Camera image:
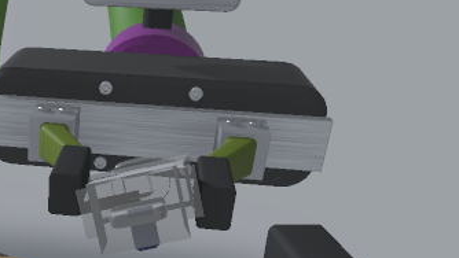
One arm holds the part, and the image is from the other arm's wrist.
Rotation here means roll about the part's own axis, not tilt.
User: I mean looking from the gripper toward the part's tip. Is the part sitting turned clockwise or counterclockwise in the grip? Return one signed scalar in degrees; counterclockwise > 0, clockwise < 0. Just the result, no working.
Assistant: -18
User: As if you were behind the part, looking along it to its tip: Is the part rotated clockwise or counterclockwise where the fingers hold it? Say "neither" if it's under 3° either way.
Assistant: clockwise
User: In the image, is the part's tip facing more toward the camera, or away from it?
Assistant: toward
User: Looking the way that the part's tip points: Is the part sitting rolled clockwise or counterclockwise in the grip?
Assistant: clockwise
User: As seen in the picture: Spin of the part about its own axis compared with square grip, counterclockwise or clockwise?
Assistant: counterclockwise
